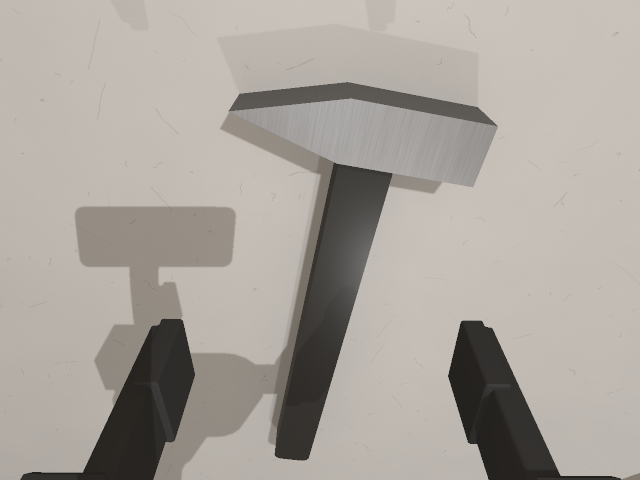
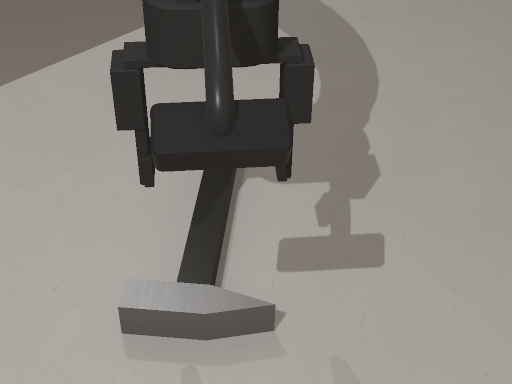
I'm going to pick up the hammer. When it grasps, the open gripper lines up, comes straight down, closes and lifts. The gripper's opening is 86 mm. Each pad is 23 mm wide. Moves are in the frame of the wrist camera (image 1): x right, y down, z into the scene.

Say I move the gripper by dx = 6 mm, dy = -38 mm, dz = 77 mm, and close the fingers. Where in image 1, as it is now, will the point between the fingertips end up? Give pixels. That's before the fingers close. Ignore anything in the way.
[332, 234]

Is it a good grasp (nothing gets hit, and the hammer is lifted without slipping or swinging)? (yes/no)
no

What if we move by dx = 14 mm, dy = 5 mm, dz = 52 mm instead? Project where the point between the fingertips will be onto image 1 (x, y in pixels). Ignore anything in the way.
[351, 331]

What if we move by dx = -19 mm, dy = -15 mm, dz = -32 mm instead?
[245, 321]
